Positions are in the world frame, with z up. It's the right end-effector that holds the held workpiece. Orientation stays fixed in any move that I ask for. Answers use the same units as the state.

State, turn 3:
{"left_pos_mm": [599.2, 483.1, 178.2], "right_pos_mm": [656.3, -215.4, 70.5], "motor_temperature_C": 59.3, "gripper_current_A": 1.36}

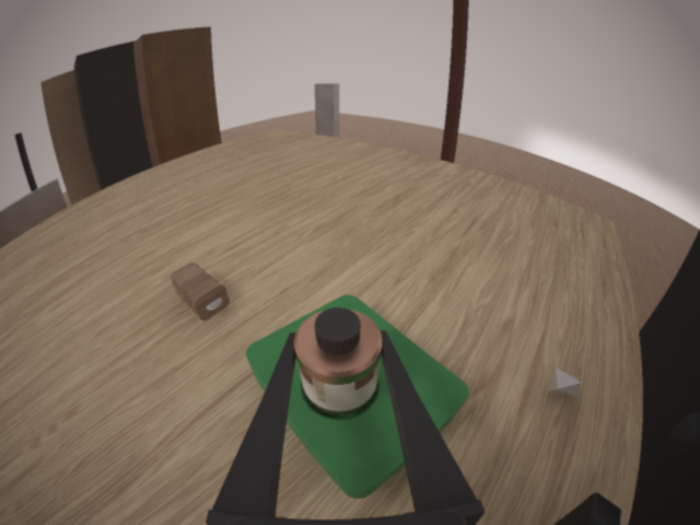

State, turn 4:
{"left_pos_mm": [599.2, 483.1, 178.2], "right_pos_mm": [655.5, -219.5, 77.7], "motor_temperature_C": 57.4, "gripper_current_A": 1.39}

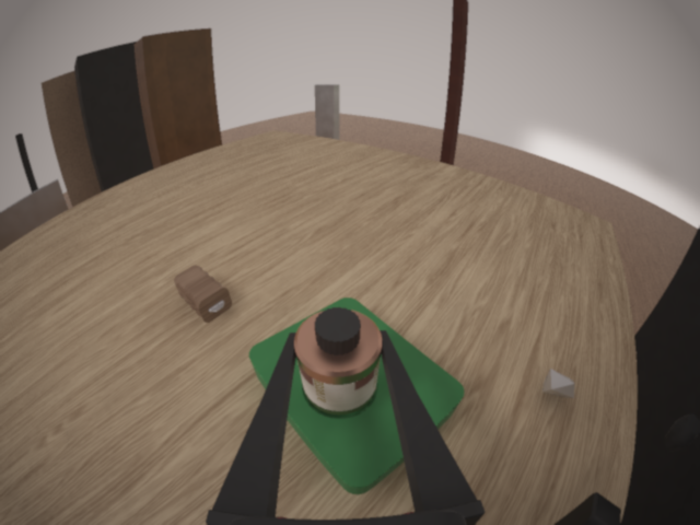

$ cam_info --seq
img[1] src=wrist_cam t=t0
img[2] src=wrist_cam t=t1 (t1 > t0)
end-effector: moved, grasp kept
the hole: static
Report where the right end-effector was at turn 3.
[656.3, -215.4, 70.5]
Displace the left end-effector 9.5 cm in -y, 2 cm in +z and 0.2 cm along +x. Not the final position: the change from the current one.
[2.0, -95.0, 20.0]
